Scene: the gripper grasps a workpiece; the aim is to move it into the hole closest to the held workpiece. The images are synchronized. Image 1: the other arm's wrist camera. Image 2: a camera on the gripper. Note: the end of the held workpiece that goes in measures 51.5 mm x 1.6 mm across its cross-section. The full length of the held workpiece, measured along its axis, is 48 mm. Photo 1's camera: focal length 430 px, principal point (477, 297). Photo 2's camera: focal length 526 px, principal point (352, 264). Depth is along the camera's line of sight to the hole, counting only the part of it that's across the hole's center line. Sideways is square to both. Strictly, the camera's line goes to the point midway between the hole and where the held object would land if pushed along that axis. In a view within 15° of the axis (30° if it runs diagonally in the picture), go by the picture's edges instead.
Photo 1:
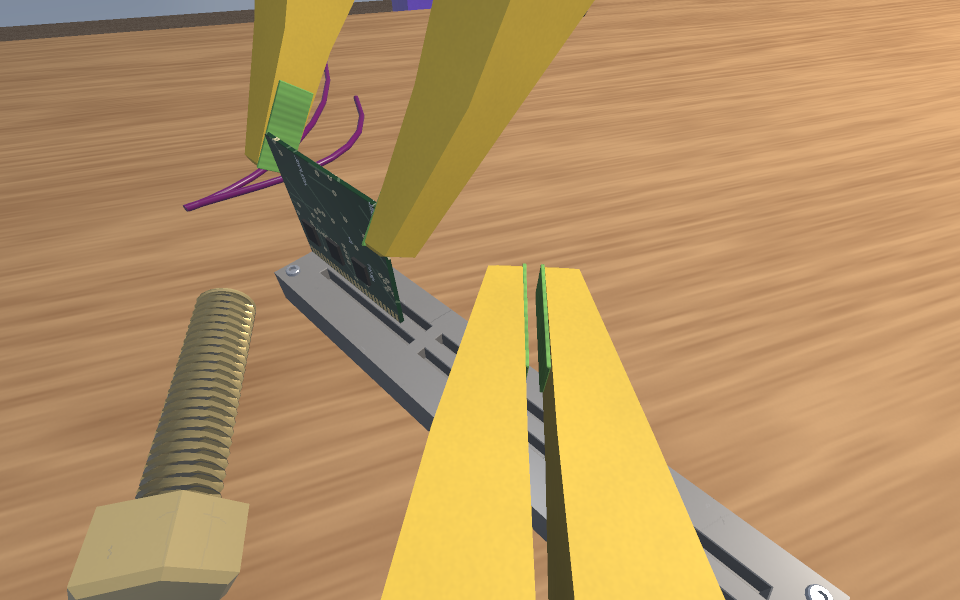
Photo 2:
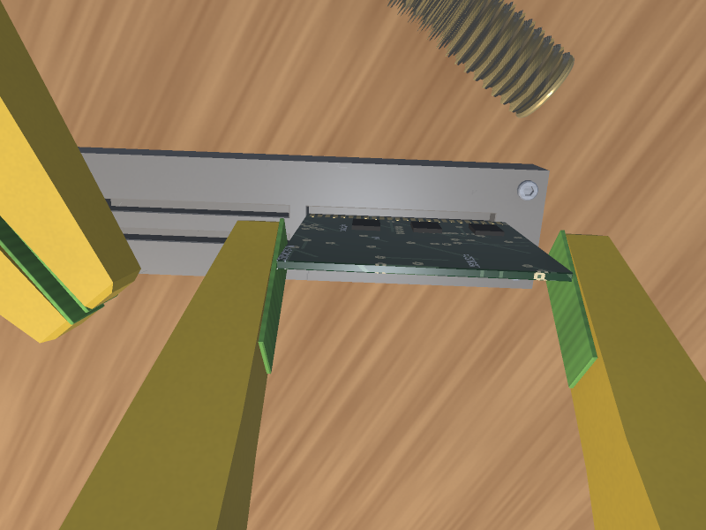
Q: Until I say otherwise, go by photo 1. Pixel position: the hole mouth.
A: (363, 303)
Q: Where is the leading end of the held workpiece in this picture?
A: (354, 283)
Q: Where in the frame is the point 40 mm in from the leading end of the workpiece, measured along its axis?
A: (323, 189)
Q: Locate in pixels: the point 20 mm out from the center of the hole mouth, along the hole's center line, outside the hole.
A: (353, 264)
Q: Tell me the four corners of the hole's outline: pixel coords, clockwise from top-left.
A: (319, 272), (326, 268), (414, 339), (407, 345)
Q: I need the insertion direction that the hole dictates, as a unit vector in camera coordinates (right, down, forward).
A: [-0.01, 0.68, 0.73]
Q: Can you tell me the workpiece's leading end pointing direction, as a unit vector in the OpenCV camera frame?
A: [0.01, 0.65, 0.76]
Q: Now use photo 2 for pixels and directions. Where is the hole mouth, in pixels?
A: (400, 215)
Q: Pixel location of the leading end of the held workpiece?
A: (405, 220)
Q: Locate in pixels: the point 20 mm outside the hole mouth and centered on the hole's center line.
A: (406, 233)
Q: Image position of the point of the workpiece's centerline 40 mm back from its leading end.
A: (419, 259)
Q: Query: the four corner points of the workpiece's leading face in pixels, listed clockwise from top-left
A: (309, 213), (502, 221), (501, 227), (309, 219)
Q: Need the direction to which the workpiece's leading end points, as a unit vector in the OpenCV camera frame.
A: [0.03, -0.26, 0.96]
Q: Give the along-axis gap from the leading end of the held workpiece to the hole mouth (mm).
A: 11.0 mm
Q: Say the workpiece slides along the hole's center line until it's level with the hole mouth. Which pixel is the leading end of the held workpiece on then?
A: (402, 212)
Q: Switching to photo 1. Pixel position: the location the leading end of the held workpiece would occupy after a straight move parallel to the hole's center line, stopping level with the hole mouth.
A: (360, 304)
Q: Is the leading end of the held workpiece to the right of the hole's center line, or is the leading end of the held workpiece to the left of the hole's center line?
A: left
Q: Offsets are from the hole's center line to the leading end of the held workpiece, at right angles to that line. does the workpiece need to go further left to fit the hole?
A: no
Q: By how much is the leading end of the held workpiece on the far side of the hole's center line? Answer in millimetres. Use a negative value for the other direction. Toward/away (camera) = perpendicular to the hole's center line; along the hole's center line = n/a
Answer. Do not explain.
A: -0.1
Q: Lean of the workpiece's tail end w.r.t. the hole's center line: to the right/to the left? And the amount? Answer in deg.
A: left, 2°
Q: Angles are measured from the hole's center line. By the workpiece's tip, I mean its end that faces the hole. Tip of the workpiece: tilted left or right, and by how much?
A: Right by 2°
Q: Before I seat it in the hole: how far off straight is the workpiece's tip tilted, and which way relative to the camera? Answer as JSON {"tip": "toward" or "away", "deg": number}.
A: {"tip": "away", "deg": 2}
